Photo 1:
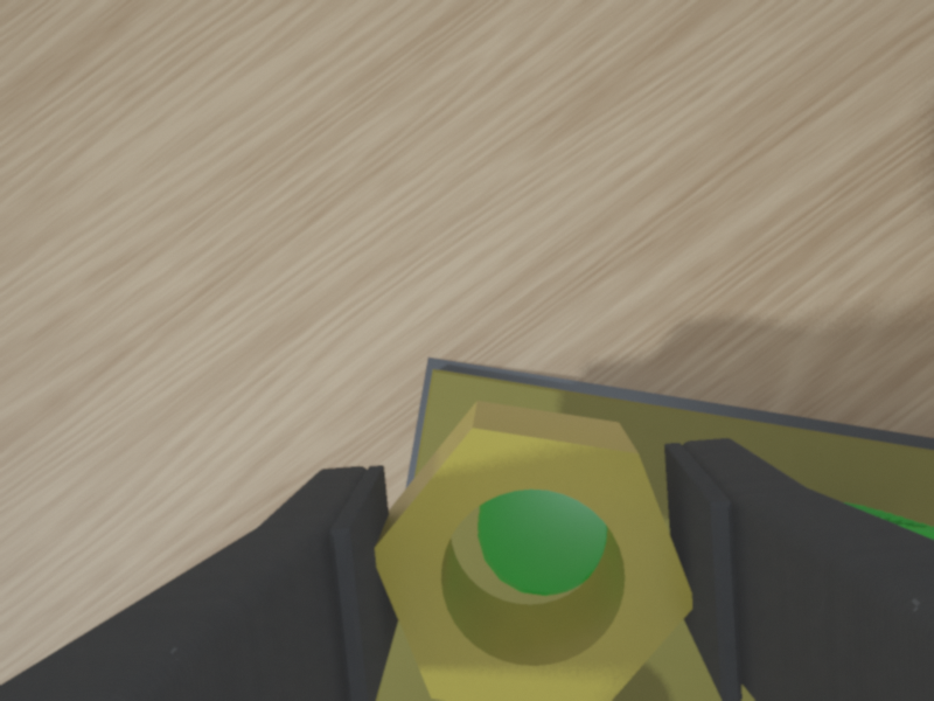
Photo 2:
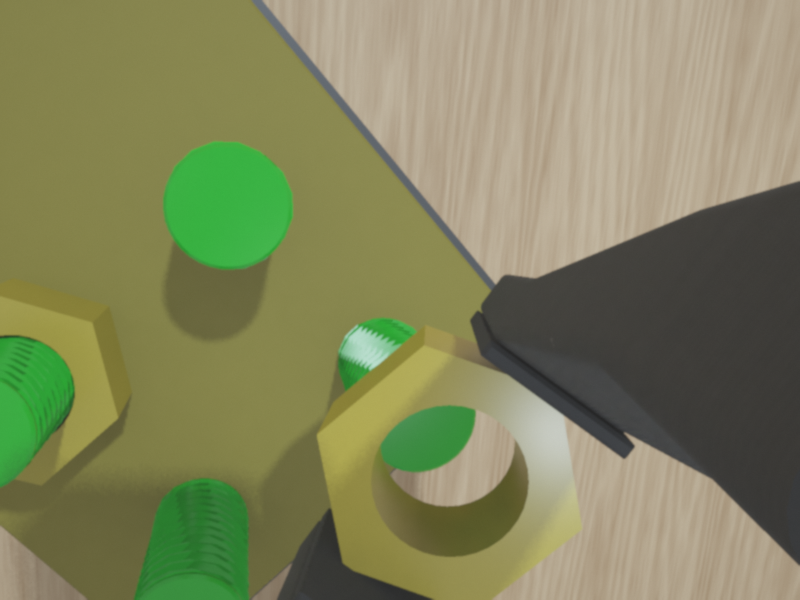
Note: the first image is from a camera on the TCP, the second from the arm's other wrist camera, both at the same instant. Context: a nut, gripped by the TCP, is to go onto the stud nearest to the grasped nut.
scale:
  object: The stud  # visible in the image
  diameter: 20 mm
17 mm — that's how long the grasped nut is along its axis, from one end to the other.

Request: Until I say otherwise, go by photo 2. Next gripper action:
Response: Tilt the nut's rear end 14° right and 3° down in the image, pivoting on its leading end. Move the nut 1.5 mm left. Then slide it straight on.

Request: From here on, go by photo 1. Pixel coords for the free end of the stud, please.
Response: (542, 528)

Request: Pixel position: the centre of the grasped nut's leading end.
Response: (528, 529)

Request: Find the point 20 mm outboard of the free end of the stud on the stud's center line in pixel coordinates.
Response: (530, 546)

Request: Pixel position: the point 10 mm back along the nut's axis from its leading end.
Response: (530, 556)

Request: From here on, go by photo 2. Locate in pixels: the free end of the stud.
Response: (421, 419)

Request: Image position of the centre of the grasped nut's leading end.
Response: (447, 441)

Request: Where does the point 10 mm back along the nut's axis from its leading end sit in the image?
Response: (448, 463)

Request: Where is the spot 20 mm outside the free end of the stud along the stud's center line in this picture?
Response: (453, 465)

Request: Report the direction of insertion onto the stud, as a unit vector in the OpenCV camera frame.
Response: [-0.20, -0.17, 0.97]

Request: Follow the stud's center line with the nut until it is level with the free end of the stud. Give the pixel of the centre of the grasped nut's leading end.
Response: (430, 418)

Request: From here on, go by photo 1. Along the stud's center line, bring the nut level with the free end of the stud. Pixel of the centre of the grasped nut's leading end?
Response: (535, 520)

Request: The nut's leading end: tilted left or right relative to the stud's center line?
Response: left
